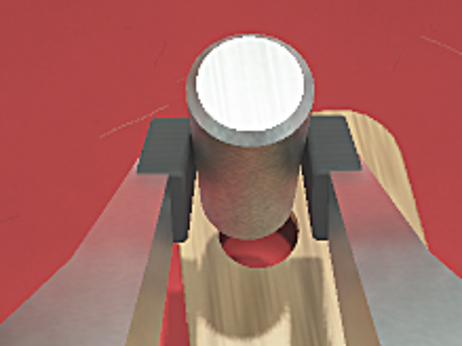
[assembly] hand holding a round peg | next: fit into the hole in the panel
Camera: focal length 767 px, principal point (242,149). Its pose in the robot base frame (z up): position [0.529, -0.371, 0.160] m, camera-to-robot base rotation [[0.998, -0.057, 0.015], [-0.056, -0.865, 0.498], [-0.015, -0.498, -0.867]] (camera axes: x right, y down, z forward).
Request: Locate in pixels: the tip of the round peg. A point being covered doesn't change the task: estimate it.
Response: (247,197)
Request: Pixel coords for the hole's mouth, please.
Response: (258,229)
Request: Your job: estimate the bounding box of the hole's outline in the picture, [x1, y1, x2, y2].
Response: [217, 193, 299, 268]
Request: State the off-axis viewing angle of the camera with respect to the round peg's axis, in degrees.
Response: 20°
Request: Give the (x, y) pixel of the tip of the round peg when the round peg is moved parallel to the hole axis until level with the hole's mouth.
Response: (248,250)
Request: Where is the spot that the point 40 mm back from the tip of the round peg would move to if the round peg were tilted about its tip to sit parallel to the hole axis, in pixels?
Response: (244,59)
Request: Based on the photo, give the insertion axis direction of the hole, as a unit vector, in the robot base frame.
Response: [0.00, 0.00, -1.00]
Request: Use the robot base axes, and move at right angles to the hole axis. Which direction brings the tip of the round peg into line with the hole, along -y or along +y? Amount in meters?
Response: +y, 0.0044 m
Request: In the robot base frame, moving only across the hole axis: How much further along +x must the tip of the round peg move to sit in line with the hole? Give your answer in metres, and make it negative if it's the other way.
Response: 0.0023
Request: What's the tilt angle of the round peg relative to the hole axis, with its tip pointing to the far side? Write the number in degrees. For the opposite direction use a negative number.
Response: 6
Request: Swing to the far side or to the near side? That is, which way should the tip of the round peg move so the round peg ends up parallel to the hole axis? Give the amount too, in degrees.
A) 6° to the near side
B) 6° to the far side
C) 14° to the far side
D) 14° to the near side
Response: A
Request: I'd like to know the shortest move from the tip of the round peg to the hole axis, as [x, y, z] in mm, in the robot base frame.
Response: [2.3, 4.4, 0.0]
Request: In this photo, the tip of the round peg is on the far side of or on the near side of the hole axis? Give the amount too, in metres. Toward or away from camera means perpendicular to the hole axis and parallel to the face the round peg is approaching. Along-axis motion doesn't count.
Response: Near side, 0.0045 m
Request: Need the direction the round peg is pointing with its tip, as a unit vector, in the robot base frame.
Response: [-0.01, 0.11, -0.99]
